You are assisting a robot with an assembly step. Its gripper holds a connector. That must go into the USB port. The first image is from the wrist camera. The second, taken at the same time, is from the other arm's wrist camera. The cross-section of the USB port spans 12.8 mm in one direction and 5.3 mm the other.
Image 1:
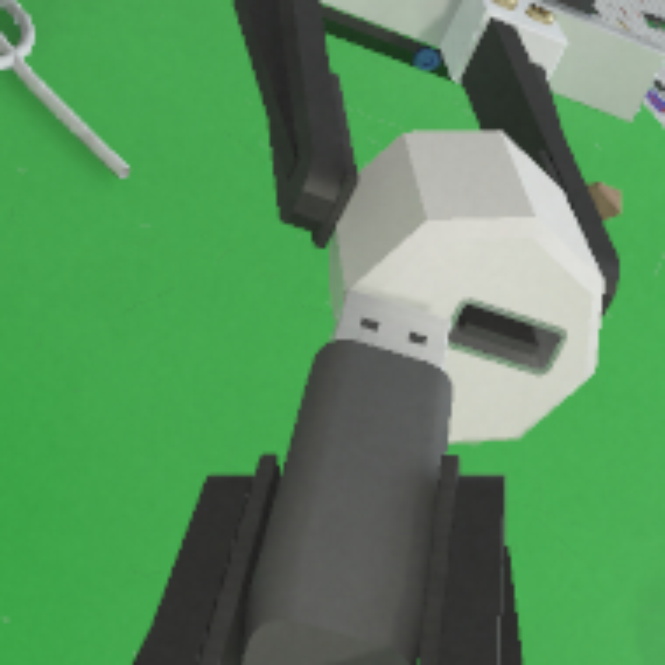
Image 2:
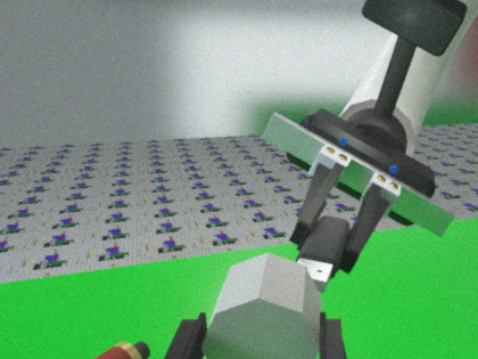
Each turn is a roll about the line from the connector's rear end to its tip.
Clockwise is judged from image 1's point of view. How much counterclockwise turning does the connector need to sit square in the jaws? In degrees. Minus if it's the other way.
19

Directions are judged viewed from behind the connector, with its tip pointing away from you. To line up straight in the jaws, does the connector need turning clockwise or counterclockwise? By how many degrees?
counterclockwise, 19 deg
